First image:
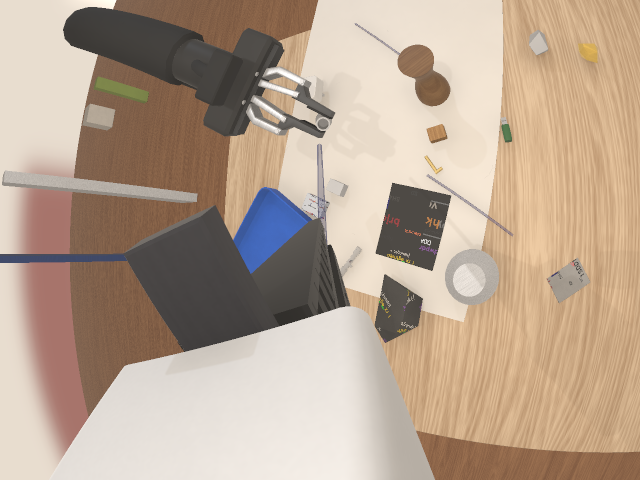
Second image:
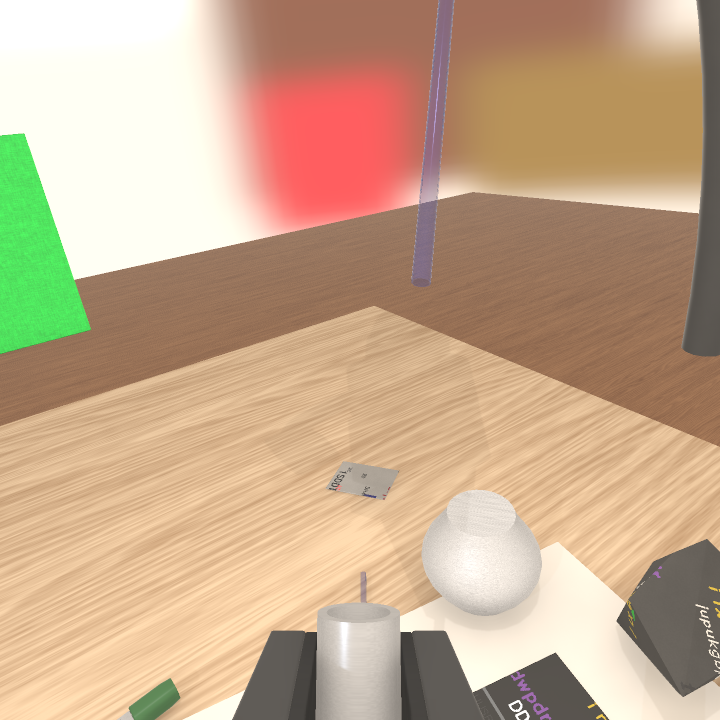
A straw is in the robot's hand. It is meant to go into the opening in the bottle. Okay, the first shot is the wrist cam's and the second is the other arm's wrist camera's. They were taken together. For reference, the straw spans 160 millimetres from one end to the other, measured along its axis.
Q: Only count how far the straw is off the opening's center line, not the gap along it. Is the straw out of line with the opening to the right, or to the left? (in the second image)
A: right

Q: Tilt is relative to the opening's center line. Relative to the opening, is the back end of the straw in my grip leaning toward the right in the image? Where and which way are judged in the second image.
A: Yes

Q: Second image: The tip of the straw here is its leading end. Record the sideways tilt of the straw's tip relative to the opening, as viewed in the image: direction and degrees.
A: Left, 6°

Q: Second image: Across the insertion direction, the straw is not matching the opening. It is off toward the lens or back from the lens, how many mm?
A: Back from the lens, 5 mm.

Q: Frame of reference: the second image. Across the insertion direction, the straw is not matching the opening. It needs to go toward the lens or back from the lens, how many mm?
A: Toward the lens, 5 mm.

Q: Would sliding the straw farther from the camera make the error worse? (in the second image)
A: Yes

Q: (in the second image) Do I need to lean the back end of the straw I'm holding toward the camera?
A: Yes.
